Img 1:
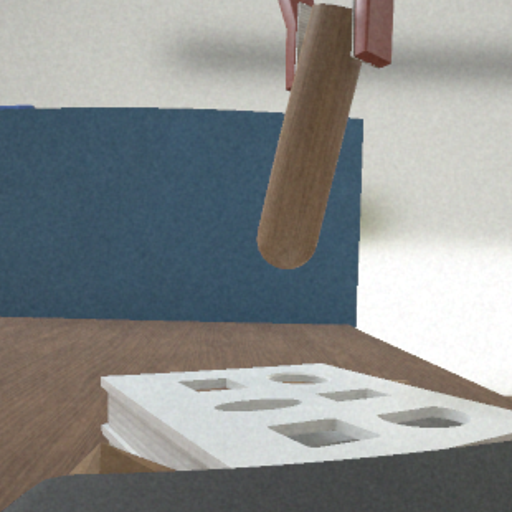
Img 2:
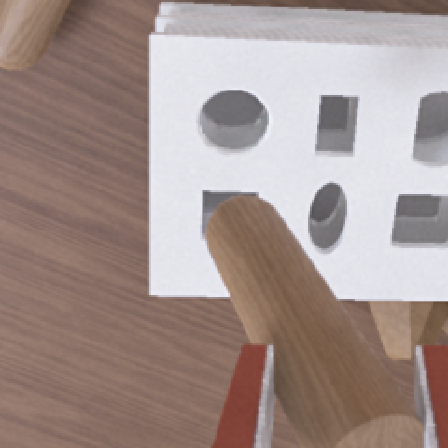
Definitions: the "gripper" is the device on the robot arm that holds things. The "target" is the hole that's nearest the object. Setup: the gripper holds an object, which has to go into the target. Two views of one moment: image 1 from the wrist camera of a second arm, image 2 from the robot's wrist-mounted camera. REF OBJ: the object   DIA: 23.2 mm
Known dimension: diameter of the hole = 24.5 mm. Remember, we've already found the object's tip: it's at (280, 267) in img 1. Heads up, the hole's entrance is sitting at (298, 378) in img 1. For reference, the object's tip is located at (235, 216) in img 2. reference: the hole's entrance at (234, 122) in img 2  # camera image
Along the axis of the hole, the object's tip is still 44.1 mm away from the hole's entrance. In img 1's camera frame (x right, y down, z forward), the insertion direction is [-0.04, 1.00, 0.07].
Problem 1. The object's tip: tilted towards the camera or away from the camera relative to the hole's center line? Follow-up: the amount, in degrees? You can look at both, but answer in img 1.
12° away
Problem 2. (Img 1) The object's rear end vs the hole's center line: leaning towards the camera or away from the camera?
Towards
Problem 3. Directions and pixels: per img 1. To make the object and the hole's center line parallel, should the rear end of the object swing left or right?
Left
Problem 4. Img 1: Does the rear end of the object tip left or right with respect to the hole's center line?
Right
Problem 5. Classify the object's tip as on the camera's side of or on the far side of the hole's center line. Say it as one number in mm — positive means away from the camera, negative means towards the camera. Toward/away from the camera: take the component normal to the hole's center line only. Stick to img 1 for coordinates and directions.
-6
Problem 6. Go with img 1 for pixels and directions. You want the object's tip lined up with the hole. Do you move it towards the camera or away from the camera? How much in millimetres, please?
6 mm away
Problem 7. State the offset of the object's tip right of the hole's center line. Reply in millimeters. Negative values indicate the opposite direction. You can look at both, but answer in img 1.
-8
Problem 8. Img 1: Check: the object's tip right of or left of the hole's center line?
Left
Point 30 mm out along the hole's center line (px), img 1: (301, 303)
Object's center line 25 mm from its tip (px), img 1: (295, 204)
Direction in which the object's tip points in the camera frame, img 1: [-0.24, 0.94, 0.25]
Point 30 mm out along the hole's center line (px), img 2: (233, 163)
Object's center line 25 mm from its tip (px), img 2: (259, 259)
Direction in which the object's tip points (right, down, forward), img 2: [-0.33, -0.35, 0.88]
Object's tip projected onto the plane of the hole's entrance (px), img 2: (235, 149)
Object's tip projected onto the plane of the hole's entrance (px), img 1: (277, 380)
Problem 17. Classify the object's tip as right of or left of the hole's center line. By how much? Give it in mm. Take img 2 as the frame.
0 mm
